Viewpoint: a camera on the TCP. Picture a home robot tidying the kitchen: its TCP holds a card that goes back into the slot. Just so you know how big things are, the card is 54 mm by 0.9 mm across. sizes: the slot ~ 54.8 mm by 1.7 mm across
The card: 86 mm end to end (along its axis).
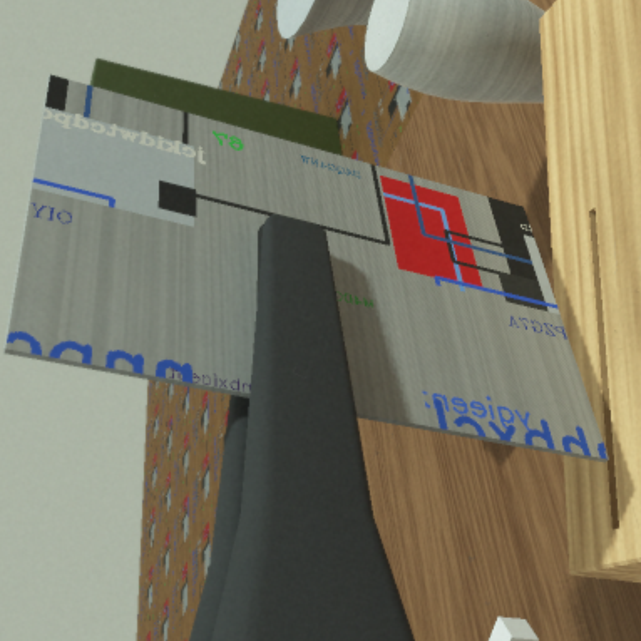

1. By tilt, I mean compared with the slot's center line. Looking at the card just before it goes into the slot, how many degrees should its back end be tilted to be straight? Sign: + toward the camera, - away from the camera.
-2°
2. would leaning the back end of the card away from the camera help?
yes
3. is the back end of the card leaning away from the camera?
no
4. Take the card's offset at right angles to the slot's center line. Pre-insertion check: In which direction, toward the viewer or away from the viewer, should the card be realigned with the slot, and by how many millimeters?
Toward the viewer, 3.7 mm
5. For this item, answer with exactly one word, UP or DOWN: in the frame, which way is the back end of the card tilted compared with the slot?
UP
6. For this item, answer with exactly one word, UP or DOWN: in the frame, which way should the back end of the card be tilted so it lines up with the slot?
DOWN
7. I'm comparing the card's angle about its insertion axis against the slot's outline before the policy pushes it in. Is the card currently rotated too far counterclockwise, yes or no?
Yes.
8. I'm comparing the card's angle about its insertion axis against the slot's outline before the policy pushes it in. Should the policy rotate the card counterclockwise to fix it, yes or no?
No.
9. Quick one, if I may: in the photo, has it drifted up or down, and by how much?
Up, 4.7 mm
